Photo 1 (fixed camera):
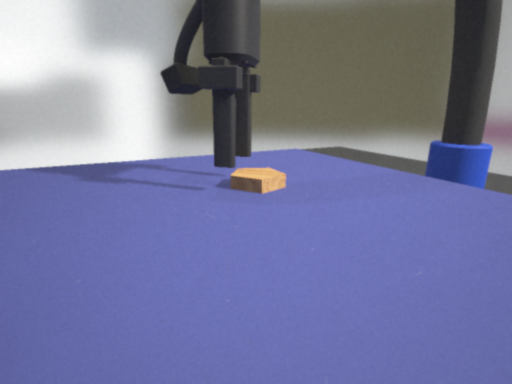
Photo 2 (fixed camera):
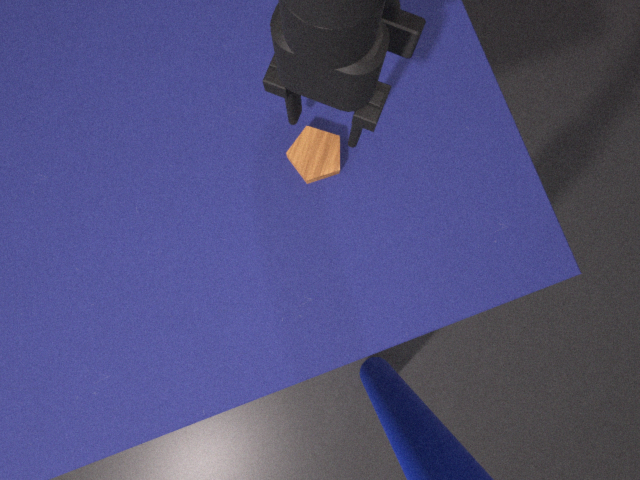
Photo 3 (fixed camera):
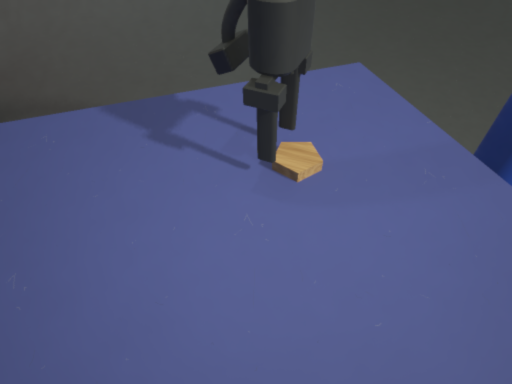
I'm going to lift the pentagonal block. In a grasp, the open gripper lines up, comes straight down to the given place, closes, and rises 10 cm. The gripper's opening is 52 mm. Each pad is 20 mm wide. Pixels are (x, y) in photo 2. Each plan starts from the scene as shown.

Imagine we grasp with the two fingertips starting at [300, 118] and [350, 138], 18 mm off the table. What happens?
The fingers miss it, and close on air.

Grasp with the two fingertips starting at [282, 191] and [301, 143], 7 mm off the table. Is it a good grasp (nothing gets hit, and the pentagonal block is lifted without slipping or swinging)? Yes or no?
No

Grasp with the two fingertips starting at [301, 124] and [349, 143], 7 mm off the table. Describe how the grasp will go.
It's held firmly, and lifts cleanly.

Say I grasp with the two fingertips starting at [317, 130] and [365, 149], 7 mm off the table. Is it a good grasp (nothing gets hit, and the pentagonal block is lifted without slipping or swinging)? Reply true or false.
false

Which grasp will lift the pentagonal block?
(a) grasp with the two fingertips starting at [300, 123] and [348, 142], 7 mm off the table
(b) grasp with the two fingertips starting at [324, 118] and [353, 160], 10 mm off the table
(a)

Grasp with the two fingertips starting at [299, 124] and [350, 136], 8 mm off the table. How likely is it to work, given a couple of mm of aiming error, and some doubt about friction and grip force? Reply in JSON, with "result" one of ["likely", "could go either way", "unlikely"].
{"result": "could go either way"}
